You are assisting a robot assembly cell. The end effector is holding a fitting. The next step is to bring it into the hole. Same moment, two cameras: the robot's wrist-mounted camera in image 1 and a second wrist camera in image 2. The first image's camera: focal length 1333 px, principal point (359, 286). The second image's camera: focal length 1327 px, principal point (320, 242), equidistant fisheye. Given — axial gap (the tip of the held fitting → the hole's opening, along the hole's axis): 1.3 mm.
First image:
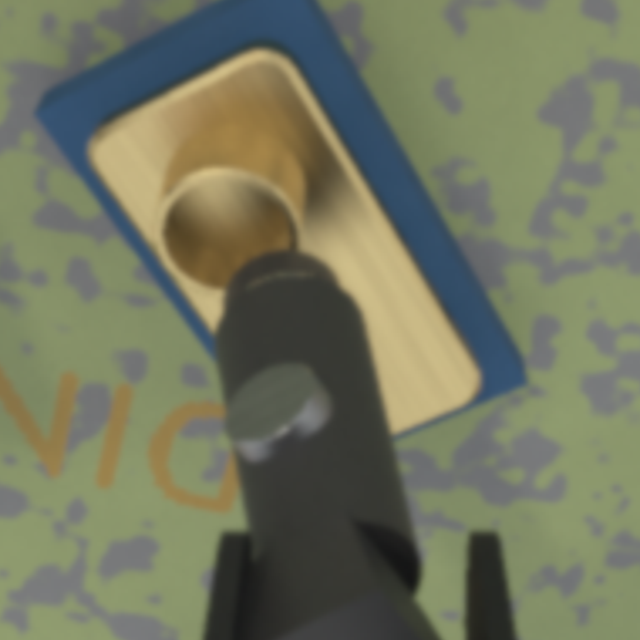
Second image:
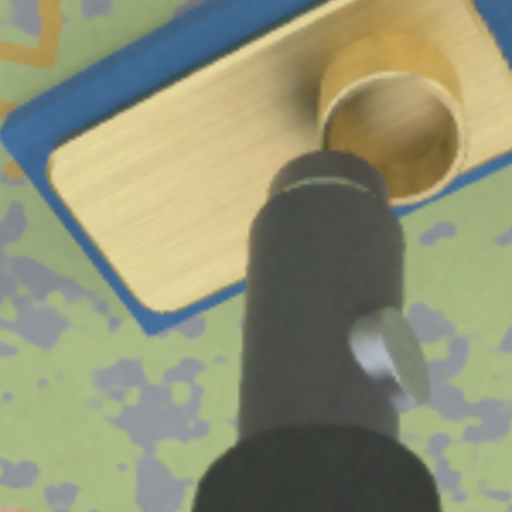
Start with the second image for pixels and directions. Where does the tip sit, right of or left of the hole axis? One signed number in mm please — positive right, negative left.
-8
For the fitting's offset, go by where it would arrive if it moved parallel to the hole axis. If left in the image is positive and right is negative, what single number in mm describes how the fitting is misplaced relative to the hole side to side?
+8 mm
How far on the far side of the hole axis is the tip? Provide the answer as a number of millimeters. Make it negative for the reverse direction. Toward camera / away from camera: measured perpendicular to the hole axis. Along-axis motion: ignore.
6
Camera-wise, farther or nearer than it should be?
Farther
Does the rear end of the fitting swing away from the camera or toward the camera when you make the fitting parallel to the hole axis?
toward
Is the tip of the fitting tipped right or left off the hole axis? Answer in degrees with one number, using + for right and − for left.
1
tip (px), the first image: (282, 297)
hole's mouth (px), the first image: (226, 236)
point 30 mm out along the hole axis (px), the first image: (201, 385)
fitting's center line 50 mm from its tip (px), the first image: (345, 599)
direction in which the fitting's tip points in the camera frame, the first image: [-0.16, -0.55, 0.82]
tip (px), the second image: (328, 196)
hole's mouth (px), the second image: (394, 142)
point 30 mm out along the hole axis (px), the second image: (404, 280)
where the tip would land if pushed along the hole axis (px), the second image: (328, 190)
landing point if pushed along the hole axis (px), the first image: (282, 292)
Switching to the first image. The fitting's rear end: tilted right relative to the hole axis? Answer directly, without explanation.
yes
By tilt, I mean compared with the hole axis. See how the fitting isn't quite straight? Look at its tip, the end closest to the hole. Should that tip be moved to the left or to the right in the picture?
Right
